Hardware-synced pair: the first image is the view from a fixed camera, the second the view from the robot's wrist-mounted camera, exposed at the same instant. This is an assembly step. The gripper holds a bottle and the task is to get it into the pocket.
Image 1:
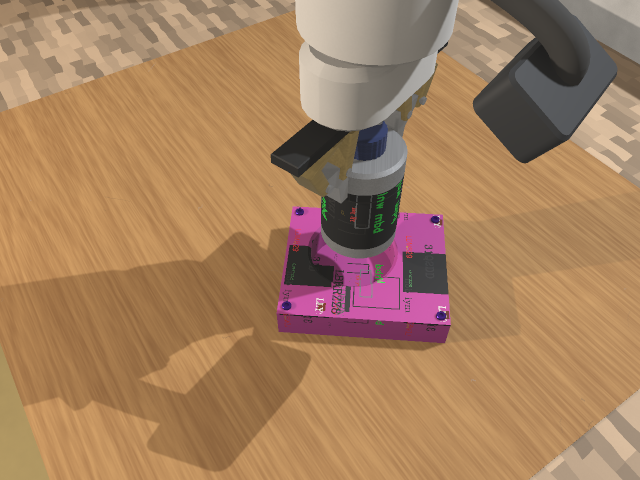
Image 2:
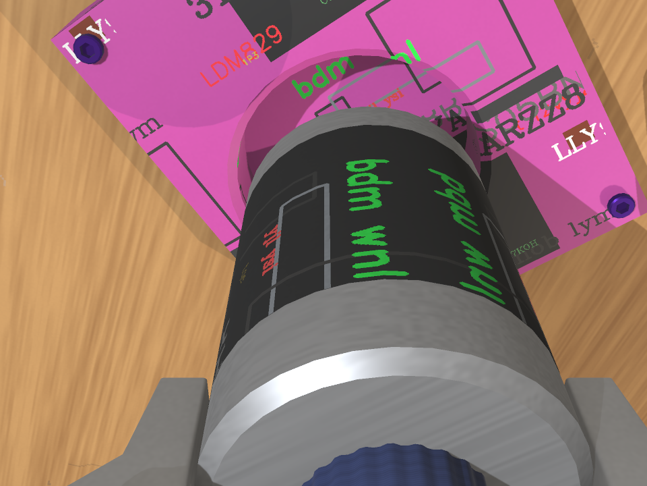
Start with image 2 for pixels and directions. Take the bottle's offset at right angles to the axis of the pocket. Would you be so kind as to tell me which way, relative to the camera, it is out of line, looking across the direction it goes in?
Toward the camera
